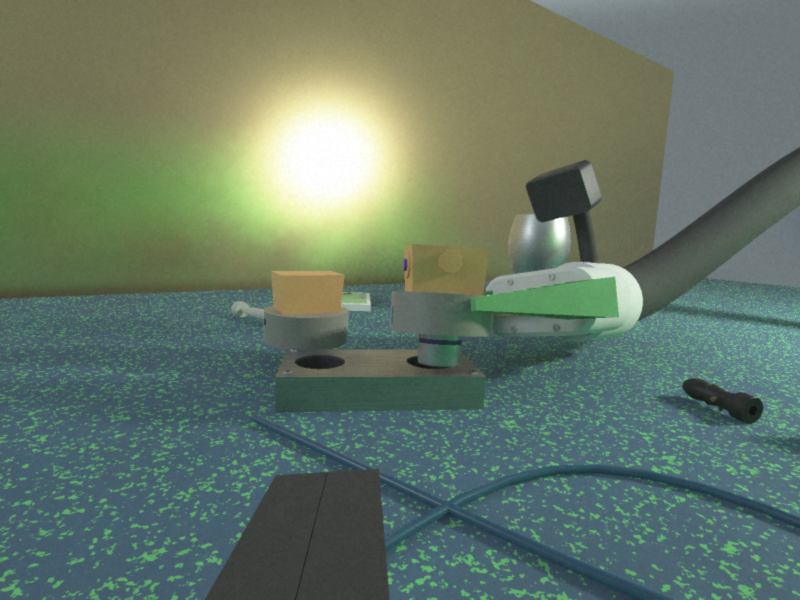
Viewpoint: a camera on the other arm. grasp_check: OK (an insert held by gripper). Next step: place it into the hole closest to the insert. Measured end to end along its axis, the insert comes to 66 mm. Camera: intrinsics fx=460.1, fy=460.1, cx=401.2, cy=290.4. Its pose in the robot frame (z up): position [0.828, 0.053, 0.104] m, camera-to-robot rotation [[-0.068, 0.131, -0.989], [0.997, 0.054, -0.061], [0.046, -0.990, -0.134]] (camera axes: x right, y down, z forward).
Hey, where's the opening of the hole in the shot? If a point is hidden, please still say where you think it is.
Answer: [430, 361]
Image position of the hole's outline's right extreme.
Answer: [452, 363]
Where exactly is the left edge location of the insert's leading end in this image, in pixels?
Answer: [418, 362]
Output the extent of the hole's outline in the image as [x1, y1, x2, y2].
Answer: [407, 355, 452, 368]
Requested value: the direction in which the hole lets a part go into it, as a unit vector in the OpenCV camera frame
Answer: [-0.05, 0.99, 0.13]
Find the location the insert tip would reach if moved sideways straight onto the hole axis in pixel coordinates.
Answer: [430, 354]
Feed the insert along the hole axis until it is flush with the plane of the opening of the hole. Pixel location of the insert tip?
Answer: [438, 370]
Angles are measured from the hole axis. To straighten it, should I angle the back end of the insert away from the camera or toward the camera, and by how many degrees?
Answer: Toward the camera, 9 degrees
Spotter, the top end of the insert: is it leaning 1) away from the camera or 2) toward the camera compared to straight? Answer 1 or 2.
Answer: 1
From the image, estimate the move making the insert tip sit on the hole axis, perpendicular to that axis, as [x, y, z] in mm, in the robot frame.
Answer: [-17.3, -4.8, 0.0]
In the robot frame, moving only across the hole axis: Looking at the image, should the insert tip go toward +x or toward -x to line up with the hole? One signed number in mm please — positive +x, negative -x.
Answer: -17.3
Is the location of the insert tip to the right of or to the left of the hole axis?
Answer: right
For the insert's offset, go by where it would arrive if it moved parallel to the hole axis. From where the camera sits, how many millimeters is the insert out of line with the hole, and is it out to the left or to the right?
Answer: 5.2 mm, to the right
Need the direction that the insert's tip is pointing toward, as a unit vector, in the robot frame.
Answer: [0.16, 0.00, -0.99]
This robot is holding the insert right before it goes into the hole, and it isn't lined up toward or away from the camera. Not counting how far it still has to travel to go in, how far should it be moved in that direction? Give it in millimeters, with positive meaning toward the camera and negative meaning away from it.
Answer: -17.2 mm
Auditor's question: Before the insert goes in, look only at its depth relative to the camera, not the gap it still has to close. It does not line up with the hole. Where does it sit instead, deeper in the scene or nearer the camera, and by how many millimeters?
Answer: Nearer the camera, 17.2 mm
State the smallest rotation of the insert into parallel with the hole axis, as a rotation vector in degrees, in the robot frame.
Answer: [0, 9, 0]
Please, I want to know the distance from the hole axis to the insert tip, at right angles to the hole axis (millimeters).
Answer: 18.0 mm
